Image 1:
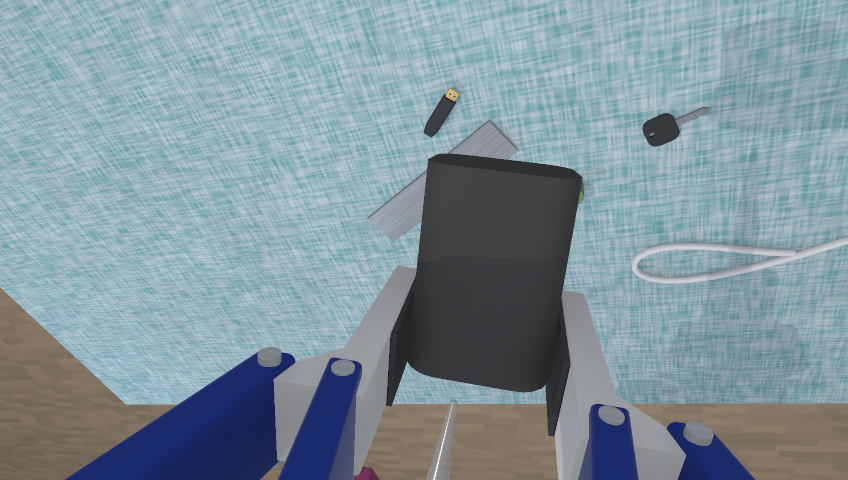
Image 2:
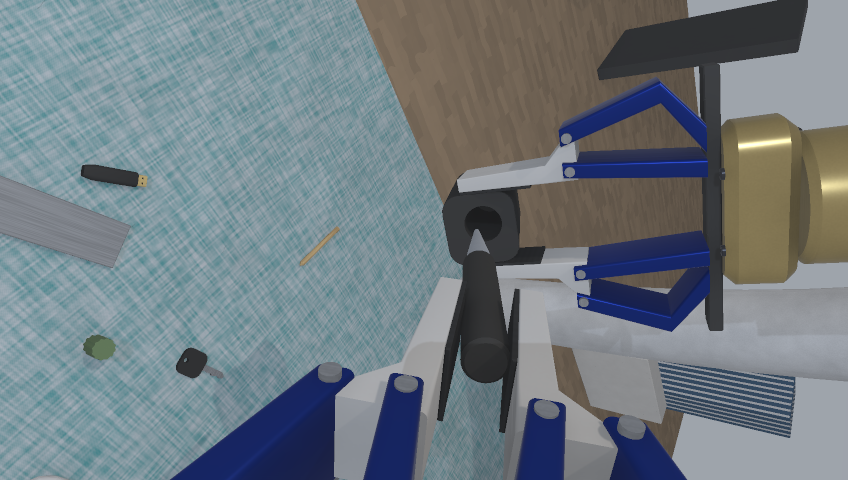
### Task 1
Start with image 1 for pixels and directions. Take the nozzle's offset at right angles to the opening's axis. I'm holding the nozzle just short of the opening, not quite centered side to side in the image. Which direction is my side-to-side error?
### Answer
Leftward.
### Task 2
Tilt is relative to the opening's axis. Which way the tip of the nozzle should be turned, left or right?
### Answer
It should be turned to the left.
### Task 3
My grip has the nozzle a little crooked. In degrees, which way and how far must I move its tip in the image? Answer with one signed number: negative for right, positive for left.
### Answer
4°
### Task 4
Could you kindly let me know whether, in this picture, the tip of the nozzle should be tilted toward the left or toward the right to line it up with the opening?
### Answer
The tip should be tilted toward the left.
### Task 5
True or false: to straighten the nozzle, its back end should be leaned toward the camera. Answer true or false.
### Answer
false
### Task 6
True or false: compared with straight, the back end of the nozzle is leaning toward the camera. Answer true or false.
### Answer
true
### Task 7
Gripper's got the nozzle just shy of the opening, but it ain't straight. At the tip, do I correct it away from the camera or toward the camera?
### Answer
Toward
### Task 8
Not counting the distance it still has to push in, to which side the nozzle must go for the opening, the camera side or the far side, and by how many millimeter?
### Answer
To the camera side, 2 mm.
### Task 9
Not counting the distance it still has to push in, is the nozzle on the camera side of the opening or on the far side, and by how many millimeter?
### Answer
On the far side, 2 mm.
